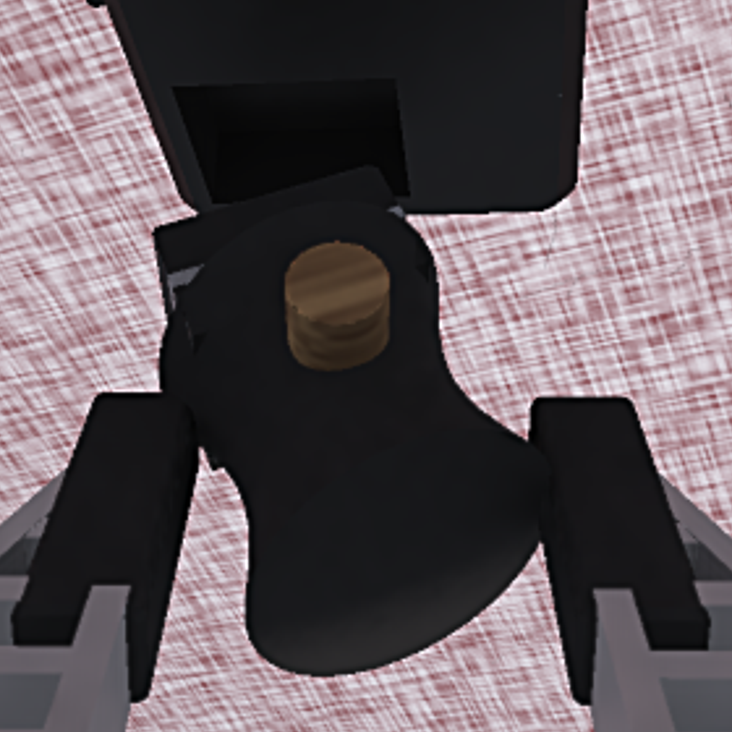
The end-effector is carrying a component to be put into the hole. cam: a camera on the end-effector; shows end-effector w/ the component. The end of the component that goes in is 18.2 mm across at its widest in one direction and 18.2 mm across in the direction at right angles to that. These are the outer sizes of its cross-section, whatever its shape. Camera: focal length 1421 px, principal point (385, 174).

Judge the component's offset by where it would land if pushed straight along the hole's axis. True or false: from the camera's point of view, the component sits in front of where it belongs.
True

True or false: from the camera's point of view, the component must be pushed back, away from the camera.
True

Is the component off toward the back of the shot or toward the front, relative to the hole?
Toward the front

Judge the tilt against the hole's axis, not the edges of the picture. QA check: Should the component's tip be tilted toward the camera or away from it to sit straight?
The tip should be tilted 12° toward the camera.

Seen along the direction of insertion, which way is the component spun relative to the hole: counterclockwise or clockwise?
It's spun clockwise.

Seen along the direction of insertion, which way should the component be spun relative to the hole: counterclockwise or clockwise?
It should be spun counterclockwise.

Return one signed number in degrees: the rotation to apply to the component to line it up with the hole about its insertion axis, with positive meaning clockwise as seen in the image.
-7

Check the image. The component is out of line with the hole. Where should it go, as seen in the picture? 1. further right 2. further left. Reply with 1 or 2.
1

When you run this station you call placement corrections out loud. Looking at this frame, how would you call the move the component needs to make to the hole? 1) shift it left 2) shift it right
2

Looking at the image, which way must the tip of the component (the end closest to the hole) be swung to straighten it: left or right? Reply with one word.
right
